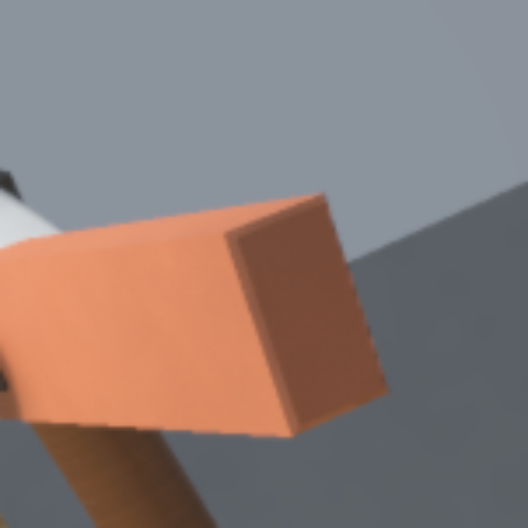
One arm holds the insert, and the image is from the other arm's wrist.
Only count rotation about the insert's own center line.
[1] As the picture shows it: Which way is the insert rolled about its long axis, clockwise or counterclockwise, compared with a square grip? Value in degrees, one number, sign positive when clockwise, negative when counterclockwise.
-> 11

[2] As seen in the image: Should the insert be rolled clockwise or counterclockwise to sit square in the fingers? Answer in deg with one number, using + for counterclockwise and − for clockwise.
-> 11
